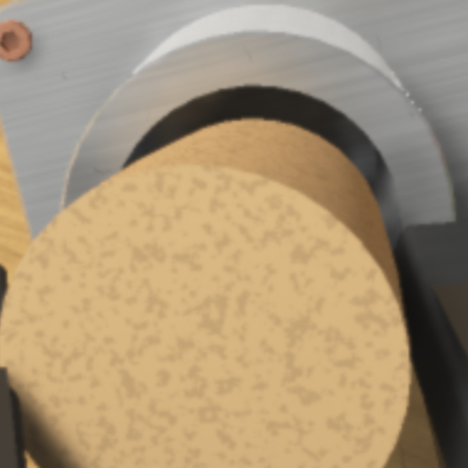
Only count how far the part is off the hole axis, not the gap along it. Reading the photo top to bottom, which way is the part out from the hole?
Toward the bottom
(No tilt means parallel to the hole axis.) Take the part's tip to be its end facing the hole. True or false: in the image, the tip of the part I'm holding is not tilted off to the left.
True
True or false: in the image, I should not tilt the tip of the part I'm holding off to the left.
False
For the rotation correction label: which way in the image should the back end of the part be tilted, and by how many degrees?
Right, 5°
